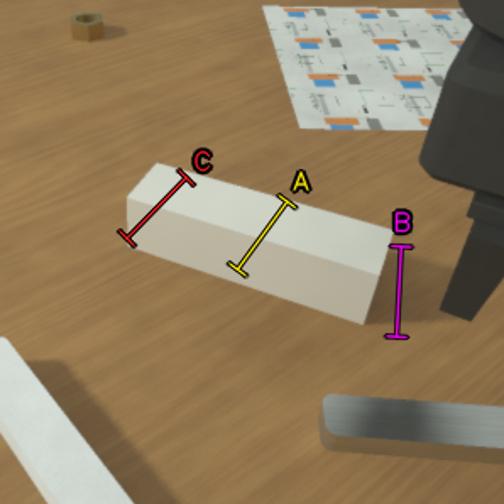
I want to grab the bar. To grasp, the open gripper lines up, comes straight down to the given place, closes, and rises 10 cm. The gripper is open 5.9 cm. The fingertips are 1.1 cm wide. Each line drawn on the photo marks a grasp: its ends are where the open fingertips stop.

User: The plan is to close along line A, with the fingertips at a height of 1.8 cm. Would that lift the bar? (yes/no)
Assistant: yes
